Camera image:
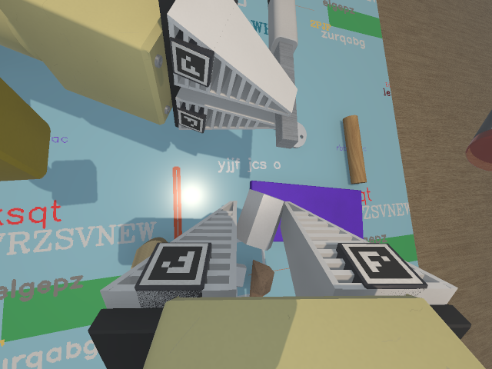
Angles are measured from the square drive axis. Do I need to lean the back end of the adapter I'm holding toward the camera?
Yes.
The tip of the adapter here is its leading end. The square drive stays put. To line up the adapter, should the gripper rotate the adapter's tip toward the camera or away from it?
Rotate the tip 10° away from the camera.
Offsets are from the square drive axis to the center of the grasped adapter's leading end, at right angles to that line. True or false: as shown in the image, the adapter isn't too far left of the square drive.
False
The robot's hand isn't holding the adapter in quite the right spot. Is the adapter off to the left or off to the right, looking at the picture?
It's off to the left.
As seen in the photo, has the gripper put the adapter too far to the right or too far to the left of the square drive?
It has put it too far to the left.
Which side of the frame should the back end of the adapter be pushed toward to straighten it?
Right
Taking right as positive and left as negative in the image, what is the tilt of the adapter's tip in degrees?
20°
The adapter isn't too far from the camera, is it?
Yes, it is.
